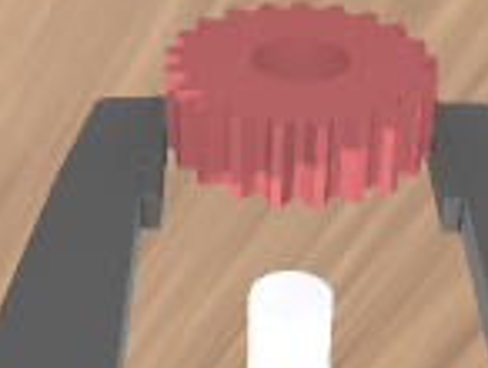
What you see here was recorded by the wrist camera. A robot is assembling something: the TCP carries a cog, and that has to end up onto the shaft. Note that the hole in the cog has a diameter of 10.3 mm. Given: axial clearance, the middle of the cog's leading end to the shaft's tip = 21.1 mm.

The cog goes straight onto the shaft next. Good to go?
Yes. It's lined up and straight, so guide it straight on.
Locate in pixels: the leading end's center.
(297, 135)
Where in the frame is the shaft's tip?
(291, 295)
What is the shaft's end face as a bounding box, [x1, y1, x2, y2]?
[250, 271, 332, 321]
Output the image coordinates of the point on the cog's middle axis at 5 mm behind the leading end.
(299, 94)
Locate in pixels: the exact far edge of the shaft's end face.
(292, 271)
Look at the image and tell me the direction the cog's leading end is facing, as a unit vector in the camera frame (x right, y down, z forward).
[-0.02, 0.87, 0.49]
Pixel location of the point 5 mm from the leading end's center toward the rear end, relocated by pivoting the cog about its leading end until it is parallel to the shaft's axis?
(299, 94)
